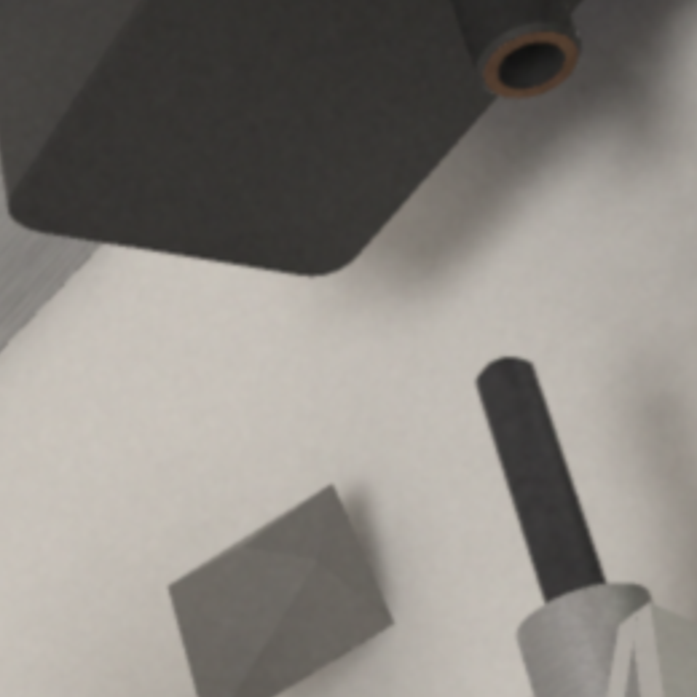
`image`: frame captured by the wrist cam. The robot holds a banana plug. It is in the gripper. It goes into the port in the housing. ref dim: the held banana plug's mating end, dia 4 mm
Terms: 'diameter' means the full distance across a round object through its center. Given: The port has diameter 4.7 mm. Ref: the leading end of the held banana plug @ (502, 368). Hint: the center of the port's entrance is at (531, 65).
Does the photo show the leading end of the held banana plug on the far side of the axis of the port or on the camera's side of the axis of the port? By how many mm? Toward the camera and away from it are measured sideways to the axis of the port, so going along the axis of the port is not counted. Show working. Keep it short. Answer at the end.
Leading end at (502, 368), port at (531, 65)
Gap along the axis ≈ 16.7 mm
Pushed straight in, it lands at (438, 168)
Its miss has a component of 68.2 px away from the camera
Scale that way ≈ 9.07 px/mm
Offset = 68.2 / 9.07 = 7.5 mm
Final answer: Far side, 7.5 mm
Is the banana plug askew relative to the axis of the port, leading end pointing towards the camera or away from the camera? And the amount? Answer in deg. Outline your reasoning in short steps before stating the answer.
If it were straight, the banana plug would be seen about 61° from end-on
It's seen about 60° from end-on
Its tail end leans 61 - 60 = 1° towards the camera, so its leading end points away from the camera
Final answer: Away, 1 deg
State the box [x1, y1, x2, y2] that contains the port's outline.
[496, 40, 565, 89]
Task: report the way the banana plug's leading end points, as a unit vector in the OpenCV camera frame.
[-0.30, -0.82, 0.49]
